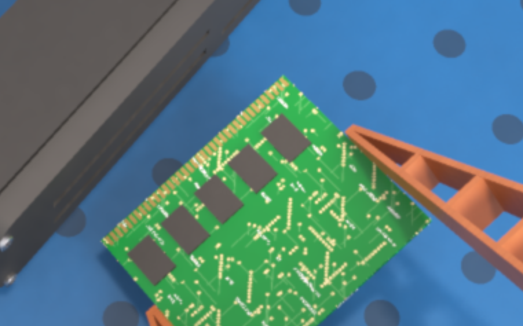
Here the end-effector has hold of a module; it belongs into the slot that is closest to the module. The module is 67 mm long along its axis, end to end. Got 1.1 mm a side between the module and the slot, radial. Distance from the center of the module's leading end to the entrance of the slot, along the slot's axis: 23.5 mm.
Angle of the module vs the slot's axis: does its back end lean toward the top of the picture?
No
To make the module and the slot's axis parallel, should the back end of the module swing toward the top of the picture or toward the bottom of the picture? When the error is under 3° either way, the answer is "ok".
Up
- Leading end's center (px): (192, 158)
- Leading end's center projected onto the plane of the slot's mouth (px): (134, 115)
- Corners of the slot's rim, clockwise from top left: (209, 28), (208, 34), (54, 207), (53, 202)
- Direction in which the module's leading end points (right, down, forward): [-0.60, -0.65, 0.45]
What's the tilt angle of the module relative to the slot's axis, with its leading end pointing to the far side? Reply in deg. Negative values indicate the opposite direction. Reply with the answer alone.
14.3
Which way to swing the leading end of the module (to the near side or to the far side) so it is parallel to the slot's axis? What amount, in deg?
14.3° to the near side
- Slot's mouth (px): (134, 115)
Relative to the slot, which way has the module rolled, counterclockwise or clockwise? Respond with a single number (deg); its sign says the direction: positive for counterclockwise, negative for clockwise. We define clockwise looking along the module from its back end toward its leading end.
16.9
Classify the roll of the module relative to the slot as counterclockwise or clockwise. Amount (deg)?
16.9° counterclockwise
